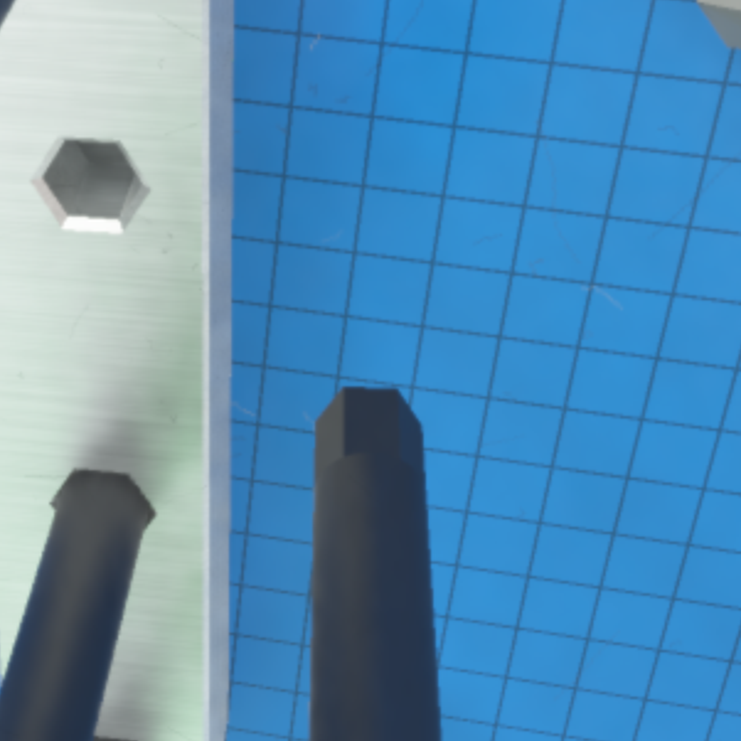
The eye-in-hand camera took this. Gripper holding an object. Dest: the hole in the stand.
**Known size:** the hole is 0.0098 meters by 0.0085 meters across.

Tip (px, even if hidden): (368,419)
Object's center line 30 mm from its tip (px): (373,677)

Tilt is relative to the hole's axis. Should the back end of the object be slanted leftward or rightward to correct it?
It should be slanted leftward.

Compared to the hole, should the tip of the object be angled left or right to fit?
Right.
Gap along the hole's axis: 12.9 mm
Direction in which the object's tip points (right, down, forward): [0.10, -0.52, 0.85]
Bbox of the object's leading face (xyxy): [325, 387, 412, 450]
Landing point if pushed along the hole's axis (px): (375,335)
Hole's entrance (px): (90,185)
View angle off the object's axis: 39°

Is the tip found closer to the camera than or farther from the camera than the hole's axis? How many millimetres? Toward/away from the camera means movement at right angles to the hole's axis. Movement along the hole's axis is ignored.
Farther, 9.7 mm

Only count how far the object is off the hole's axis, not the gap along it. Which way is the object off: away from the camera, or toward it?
away
